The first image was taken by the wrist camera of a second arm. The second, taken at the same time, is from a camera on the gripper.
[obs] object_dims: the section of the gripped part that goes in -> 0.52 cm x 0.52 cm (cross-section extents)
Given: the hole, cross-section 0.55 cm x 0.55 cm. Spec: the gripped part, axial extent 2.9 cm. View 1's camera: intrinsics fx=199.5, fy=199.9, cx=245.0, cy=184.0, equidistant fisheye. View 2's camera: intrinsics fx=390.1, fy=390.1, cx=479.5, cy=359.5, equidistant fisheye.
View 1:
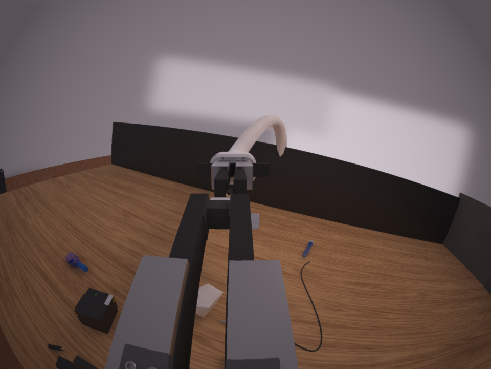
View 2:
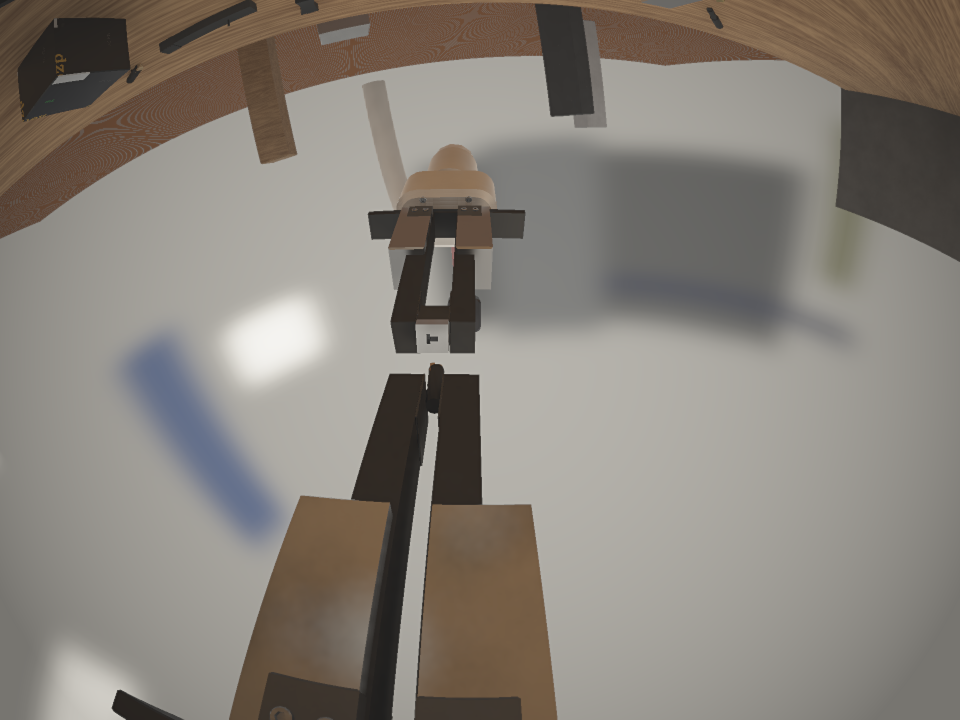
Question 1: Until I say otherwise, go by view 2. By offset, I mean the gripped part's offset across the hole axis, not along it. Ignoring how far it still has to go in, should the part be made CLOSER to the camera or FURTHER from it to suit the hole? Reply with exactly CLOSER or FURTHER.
FURTHER
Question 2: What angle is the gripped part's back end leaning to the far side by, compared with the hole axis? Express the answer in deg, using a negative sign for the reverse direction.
-1
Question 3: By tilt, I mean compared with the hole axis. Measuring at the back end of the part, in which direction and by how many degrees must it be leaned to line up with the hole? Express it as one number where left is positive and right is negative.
+2°
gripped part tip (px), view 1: (228, 197)
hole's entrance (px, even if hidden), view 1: (221, 207)
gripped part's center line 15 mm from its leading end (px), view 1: (229, 193)
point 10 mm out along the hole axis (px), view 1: (222, 202)
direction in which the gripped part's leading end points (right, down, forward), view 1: [-0.01, 0.23, -0.97]
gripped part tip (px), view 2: (436, 365)
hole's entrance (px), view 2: (432, 339)
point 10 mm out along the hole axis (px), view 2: (430, 349)
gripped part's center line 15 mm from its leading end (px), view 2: (435, 385)
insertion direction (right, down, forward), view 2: [-0.02, -0.51, 0.86]
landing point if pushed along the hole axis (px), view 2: (440, 338)
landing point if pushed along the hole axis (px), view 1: (226, 207)
